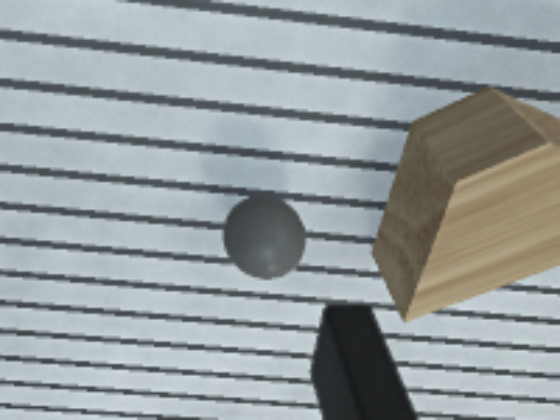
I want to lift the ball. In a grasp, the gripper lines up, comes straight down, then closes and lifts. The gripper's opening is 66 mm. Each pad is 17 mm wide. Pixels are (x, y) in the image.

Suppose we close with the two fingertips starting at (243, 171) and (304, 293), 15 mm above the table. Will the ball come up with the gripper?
Yes.
